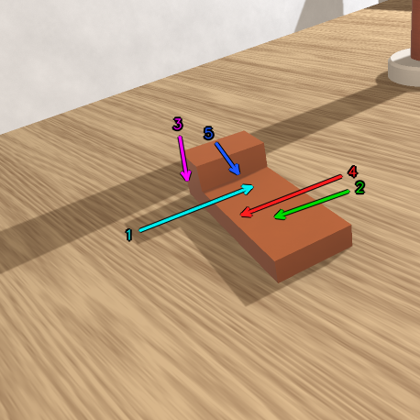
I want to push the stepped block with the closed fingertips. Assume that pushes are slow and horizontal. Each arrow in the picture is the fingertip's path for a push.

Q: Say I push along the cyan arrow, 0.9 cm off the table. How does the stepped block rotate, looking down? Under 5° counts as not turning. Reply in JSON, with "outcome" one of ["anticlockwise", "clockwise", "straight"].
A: {"outcome": "clockwise"}
